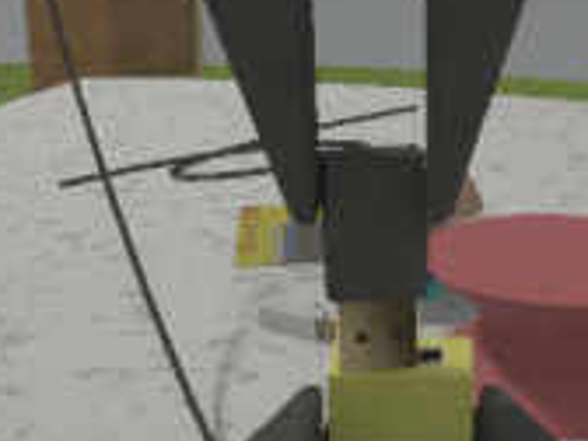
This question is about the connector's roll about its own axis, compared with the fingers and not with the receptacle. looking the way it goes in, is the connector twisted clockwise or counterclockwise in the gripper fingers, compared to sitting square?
counterclockwise
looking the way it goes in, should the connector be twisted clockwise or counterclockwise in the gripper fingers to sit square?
clockwise
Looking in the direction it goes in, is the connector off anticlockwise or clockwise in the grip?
anticlockwise
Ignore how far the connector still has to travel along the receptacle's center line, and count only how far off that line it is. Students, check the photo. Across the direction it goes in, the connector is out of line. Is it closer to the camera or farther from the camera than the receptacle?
Closer
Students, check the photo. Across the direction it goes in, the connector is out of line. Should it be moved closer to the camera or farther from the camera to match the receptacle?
Farther
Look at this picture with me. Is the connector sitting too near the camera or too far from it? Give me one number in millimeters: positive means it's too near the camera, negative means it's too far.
+4.3 mm
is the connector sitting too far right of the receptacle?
no
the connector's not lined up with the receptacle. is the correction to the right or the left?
to the right
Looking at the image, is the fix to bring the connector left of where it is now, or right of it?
The fix is to bring it right.
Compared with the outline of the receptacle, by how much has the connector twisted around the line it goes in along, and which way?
Anticlockwise, 10°.
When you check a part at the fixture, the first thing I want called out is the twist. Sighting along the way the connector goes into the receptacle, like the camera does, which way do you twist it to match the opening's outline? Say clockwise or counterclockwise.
clockwise
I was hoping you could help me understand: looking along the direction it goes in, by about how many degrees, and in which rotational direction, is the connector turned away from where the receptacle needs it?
10° counterclockwise
